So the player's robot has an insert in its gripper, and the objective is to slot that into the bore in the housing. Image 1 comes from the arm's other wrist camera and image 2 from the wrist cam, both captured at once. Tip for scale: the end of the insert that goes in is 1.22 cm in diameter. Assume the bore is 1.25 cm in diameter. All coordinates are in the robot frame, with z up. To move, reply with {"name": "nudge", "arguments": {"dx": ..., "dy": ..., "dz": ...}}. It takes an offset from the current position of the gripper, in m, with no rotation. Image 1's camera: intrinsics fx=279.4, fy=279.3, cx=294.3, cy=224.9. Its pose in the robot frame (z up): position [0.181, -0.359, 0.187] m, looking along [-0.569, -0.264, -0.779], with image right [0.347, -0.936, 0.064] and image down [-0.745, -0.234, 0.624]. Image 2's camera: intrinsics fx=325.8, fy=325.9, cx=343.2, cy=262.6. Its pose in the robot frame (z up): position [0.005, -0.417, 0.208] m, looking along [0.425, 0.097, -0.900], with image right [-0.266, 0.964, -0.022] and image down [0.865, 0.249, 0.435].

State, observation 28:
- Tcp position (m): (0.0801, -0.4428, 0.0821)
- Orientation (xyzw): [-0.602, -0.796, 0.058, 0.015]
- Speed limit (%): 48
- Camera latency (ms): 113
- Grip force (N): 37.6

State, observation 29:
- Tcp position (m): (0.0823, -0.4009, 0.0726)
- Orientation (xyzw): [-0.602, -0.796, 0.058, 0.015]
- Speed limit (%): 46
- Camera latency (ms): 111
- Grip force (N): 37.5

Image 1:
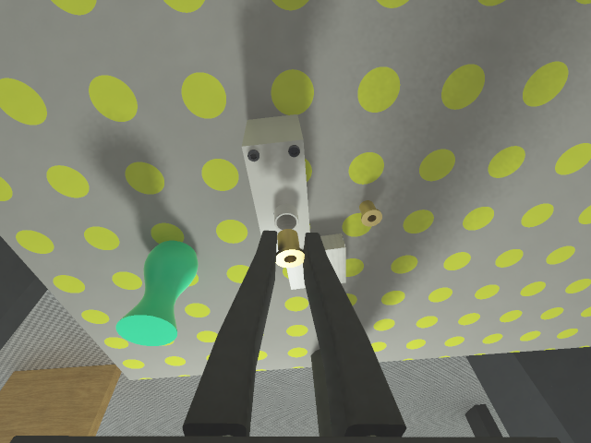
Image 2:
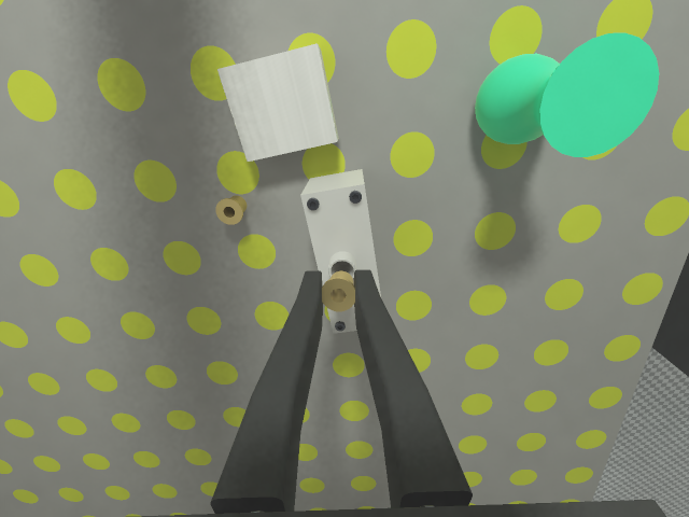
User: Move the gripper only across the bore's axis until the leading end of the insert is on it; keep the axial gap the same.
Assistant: {"name": "nudge", "arguments": {"dx": 0.0000, "dy": 0.0001, "dz": 0.0000}}
